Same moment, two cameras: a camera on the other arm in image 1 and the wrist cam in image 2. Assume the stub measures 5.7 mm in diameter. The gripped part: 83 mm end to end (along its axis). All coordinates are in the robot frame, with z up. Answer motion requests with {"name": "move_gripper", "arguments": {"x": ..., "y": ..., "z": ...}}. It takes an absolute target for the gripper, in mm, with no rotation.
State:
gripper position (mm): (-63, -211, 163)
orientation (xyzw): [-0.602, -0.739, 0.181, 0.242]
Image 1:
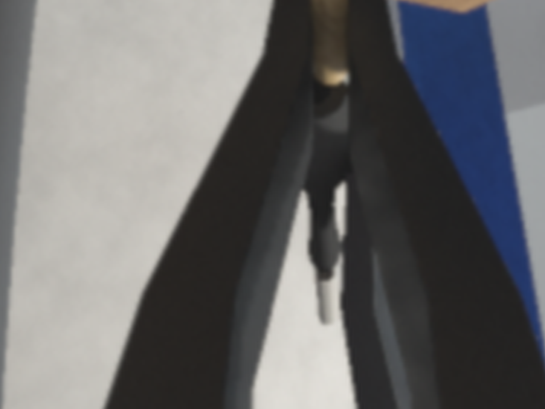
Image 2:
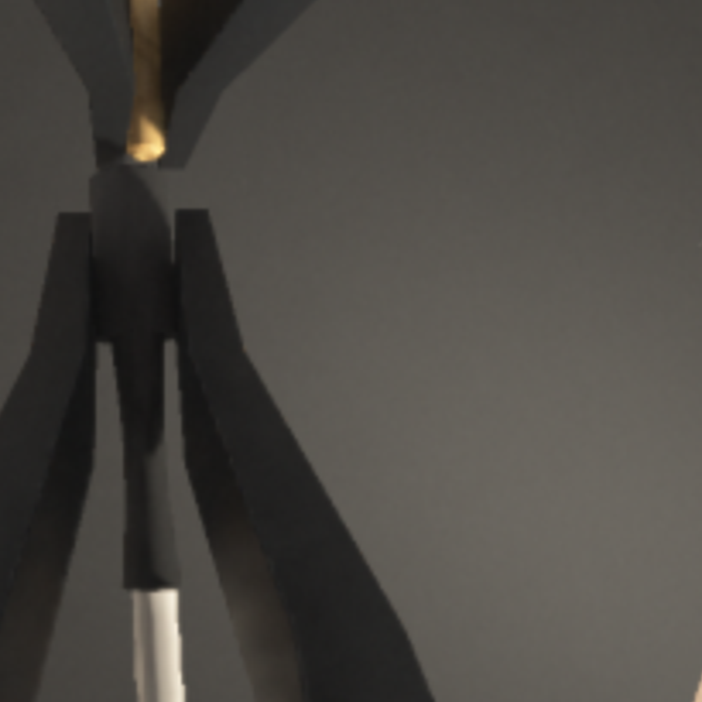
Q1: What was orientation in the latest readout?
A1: [-0.602, -0.739, 0.181, 0.242]
